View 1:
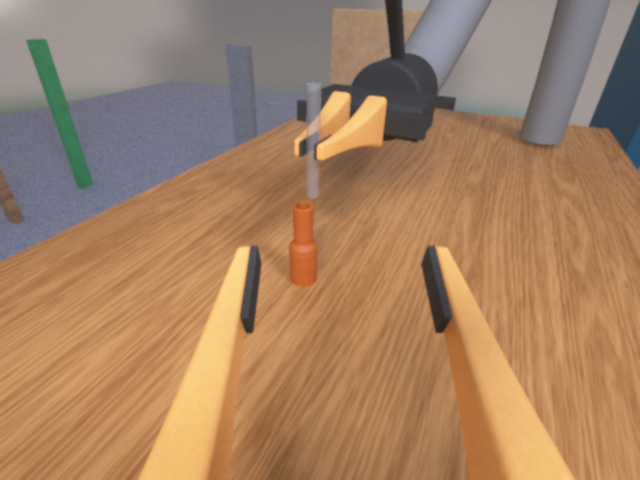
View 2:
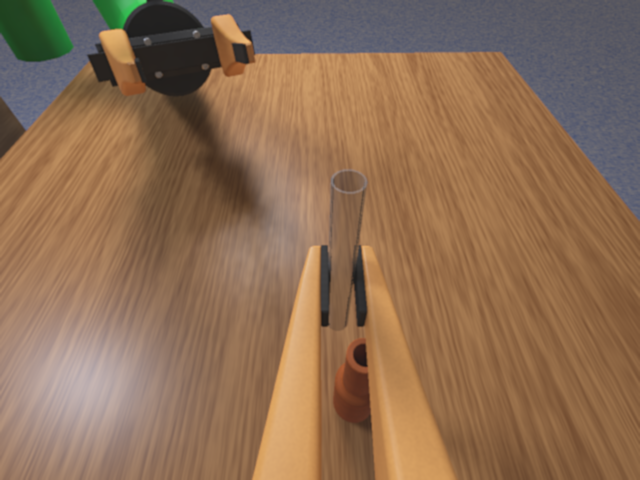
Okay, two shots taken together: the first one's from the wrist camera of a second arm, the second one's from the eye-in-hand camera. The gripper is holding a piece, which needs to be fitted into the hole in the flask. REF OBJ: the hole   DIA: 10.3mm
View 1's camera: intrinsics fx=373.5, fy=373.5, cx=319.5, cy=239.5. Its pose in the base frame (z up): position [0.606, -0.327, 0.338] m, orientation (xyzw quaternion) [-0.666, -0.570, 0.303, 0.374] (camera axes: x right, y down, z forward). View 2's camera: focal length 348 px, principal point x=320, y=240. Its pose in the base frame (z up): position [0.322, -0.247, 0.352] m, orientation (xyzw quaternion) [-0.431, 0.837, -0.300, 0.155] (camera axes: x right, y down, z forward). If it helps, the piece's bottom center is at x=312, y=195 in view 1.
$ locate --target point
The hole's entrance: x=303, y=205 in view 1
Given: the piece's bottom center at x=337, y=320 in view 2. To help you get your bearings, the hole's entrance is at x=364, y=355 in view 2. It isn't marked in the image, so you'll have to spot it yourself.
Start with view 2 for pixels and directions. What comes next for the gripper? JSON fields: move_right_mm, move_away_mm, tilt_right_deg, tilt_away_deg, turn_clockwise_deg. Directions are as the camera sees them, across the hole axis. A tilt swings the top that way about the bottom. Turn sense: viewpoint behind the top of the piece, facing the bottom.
{"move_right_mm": 13.5, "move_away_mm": -5.5, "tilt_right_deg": 0, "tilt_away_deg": 0, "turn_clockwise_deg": 0}

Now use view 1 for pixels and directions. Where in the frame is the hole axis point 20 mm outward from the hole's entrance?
x=303, y=181

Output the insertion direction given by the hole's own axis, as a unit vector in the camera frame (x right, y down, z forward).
[-0.02, 0.84, 0.54]

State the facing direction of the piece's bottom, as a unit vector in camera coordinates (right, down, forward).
[-0.02, 0.84, 0.54]

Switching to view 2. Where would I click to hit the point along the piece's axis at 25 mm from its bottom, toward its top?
x=340, y=288

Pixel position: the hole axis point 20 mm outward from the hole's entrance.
x=370, y=334

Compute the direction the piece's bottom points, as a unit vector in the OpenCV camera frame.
[0.00, 0.64, 0.77]

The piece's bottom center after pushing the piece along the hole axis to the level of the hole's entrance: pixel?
x=336, y=336

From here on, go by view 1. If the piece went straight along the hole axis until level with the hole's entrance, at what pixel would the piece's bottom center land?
x=312, y=213
